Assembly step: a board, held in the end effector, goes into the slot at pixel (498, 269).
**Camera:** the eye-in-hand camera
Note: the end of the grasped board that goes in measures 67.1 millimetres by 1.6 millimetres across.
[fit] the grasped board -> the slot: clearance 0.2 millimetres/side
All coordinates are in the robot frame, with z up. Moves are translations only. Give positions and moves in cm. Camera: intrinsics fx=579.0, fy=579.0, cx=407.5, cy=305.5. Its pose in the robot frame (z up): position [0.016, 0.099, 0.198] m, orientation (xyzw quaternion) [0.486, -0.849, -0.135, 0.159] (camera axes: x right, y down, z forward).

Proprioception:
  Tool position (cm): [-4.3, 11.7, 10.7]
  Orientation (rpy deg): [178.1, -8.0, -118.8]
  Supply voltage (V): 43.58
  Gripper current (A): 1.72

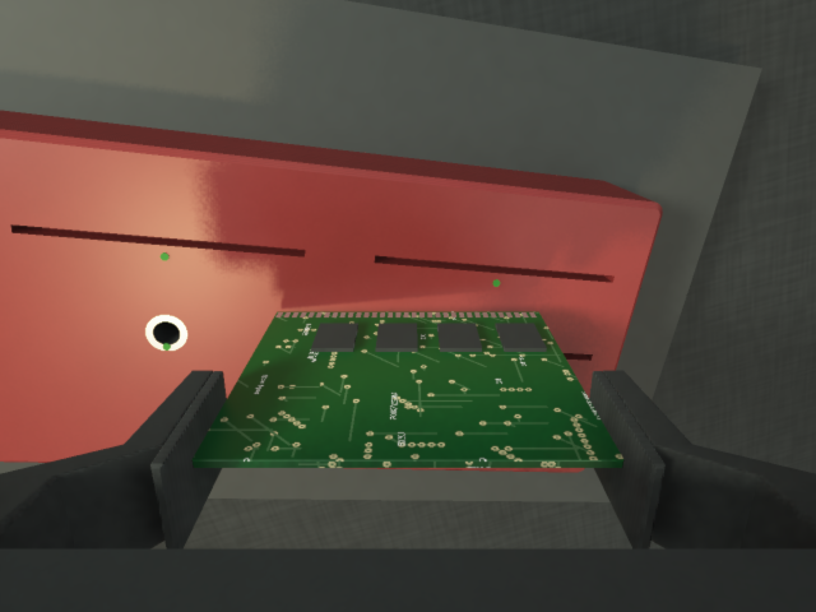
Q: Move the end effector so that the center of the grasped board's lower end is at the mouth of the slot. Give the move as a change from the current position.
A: [-0.5, -2.7, -0.8]
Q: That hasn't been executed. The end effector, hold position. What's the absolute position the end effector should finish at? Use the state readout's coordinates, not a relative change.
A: [-4.3, 11.7, 10.7]
